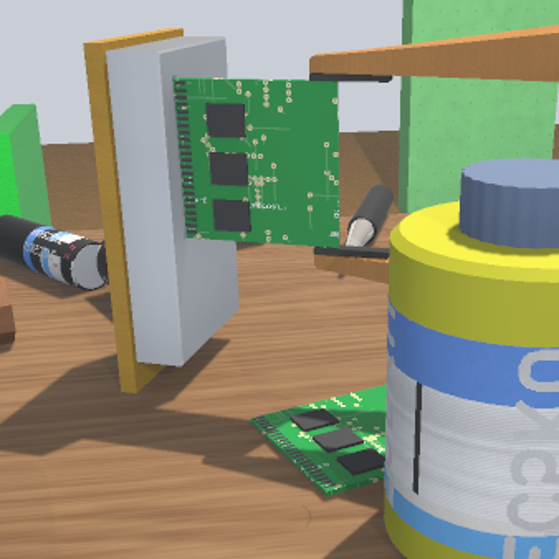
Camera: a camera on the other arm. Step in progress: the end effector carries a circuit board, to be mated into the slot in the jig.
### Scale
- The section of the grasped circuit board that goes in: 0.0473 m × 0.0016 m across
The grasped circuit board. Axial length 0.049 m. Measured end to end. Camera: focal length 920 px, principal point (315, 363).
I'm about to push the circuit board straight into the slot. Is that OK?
Yes. It's lined up and straight, so guide it straight in.
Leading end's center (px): (180, 160)
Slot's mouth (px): (180, 159)
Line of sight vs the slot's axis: 66°
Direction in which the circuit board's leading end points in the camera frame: [-0.96, -0.10, 0.26]
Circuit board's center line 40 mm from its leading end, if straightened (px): (309, 166)
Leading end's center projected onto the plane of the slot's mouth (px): (180, 160)
